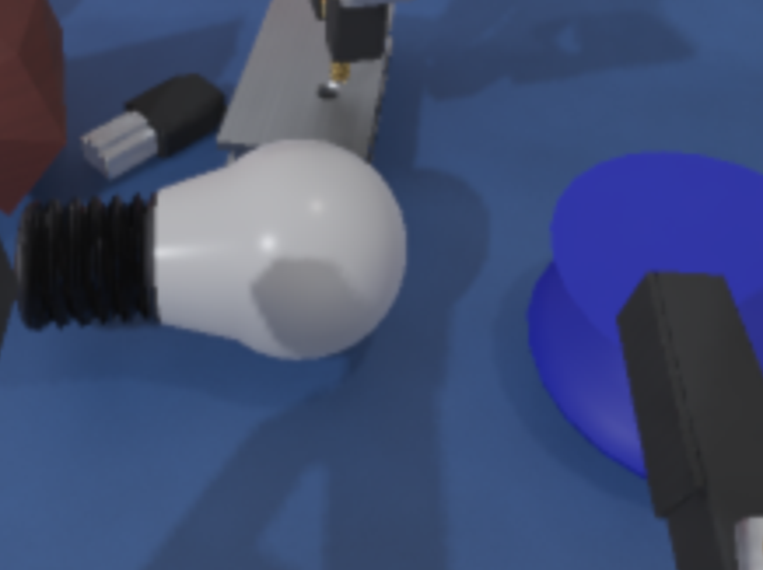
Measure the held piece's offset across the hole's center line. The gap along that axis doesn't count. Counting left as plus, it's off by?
-2.9 mm

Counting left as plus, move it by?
2.9 mm

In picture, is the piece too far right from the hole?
Yes
